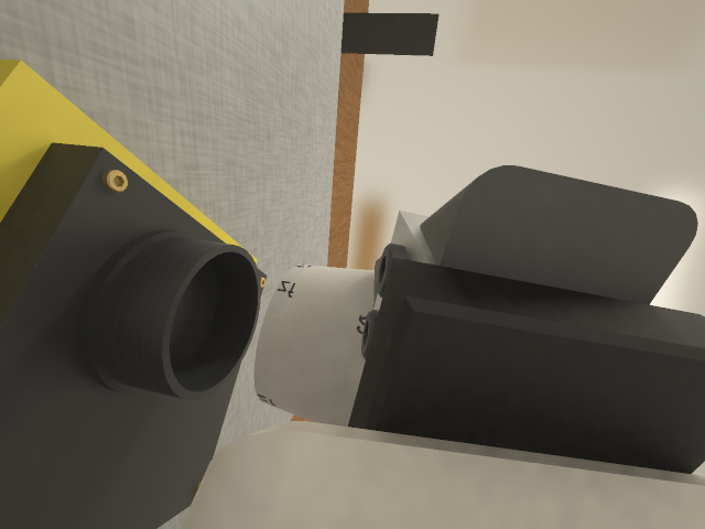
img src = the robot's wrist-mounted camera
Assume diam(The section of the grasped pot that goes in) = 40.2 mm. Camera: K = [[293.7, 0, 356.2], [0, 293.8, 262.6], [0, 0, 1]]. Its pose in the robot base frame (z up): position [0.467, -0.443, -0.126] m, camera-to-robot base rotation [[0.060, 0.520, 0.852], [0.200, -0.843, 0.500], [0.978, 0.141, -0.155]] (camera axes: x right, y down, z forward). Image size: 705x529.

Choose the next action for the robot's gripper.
It's lined up and straight, so push it straight in.
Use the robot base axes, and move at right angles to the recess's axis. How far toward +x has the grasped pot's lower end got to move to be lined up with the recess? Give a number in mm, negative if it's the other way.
0.2
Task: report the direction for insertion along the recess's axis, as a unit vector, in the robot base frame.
[0.00, 0.00, -1.00]
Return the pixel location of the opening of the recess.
(223, 319)
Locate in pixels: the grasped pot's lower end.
(288, 330)
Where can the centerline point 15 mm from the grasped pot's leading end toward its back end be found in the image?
(336, 341)
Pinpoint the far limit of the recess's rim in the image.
(253, 324)
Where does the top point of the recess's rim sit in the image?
(242, 255)
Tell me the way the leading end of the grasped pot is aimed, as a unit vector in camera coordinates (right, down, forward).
[-0.97, -0.17, 0.14]
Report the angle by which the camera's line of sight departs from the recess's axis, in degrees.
59
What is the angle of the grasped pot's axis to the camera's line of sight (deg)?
72
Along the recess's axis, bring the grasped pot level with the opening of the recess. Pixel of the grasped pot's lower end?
(223, 318)
